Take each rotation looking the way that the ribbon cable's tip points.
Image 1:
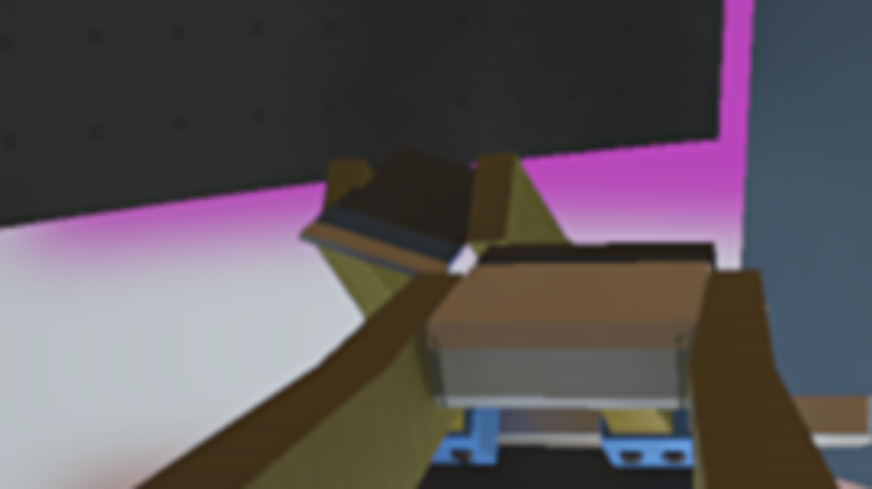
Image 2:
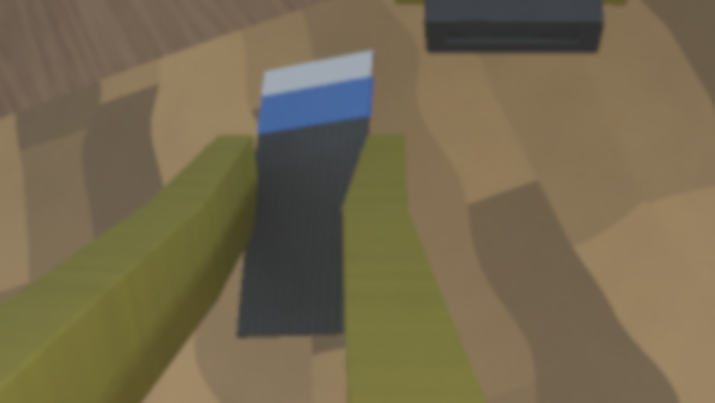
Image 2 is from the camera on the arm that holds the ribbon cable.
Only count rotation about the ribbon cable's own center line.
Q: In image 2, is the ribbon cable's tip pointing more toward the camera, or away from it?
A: Away
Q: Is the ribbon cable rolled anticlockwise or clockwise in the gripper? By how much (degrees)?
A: 19 degrees anticlockwise
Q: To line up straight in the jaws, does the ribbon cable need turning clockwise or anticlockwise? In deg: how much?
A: 19 degrees clockwise
